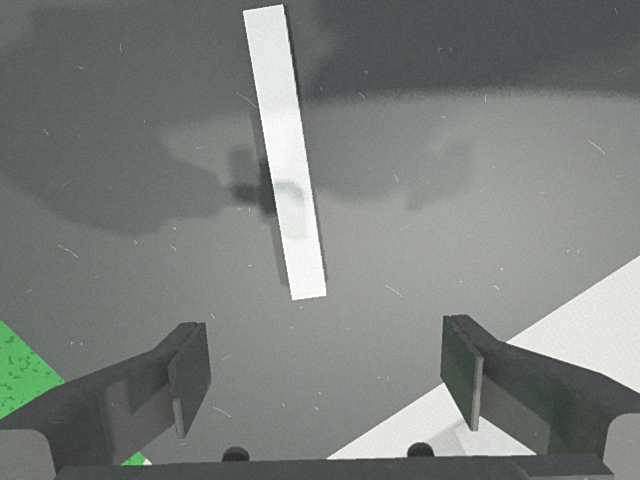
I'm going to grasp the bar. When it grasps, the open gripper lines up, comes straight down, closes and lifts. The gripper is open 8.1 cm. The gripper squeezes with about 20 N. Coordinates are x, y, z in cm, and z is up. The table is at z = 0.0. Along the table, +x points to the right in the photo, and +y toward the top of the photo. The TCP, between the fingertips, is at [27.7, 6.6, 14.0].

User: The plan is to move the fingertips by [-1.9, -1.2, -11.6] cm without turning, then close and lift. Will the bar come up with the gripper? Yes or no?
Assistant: No

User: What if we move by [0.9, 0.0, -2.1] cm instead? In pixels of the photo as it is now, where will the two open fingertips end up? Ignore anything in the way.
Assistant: [245, 324] and [444, 319]

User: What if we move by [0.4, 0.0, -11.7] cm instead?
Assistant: [267, 260] and [389, 256]

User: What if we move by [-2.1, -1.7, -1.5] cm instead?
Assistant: [171, 371] and [373, 365]

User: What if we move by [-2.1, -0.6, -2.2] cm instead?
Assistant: [175, 339] and [371, 333]
